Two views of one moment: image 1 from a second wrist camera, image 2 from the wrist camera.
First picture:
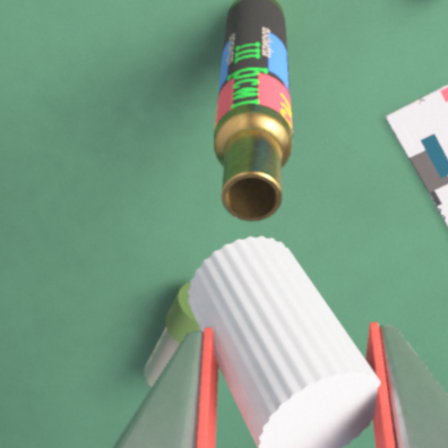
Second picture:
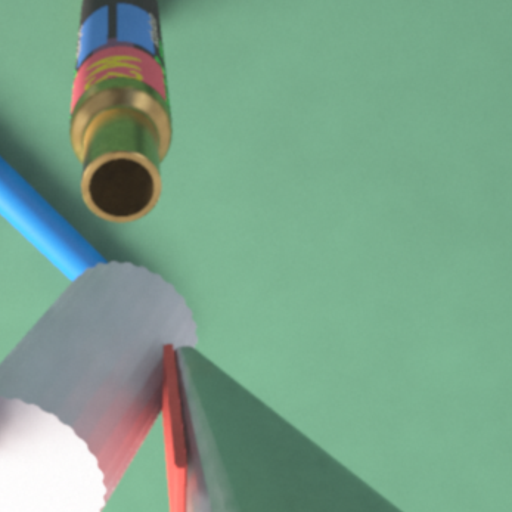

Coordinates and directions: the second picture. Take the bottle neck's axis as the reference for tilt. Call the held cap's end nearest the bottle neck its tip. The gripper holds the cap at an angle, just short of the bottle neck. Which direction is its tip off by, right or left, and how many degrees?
Right, 23 degrees

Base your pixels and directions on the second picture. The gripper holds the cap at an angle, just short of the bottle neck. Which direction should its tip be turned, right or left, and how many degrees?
Left, 23 degrees

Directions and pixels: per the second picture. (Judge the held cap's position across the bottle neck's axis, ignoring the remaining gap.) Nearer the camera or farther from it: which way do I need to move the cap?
Nearer the camera.

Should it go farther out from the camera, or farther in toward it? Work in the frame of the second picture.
Farther in toward the camera, 4.4 mm.

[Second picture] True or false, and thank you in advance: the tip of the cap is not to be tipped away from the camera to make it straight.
True

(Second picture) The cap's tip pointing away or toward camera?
away
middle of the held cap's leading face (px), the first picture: [242, 282]
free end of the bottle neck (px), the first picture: [251, 198]
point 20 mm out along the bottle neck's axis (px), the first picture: [250, 265]
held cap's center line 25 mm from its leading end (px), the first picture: [310, 400]
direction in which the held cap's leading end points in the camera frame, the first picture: [-0.39, -0.60, 0.70]
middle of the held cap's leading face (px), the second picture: [129, 324]
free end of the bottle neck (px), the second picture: [121, 188]
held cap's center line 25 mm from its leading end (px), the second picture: [41, 445]
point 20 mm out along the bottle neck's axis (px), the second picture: [122, 258]
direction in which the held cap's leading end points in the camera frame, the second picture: [0.40, -0.54, 0.74]
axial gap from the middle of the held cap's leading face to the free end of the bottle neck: 29.0 mm
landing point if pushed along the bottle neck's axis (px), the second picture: [127, 214]
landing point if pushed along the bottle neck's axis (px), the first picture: [245, 179]

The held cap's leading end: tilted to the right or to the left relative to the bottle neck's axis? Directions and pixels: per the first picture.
left
